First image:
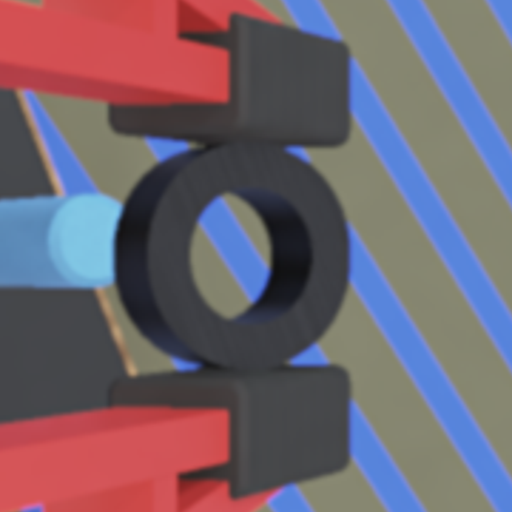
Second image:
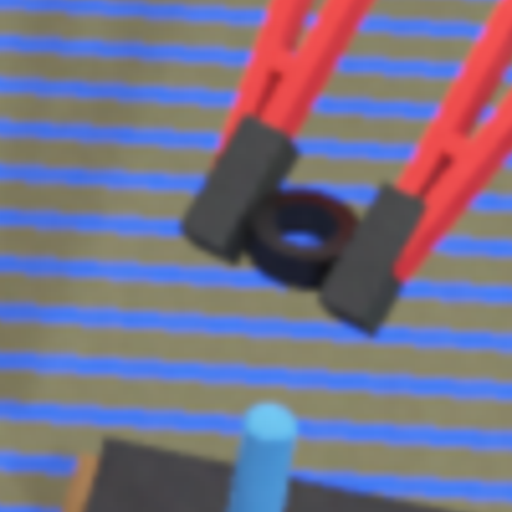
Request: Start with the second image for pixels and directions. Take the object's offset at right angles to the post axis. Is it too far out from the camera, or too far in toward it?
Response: Too far out from the camera, 3.5 mm.
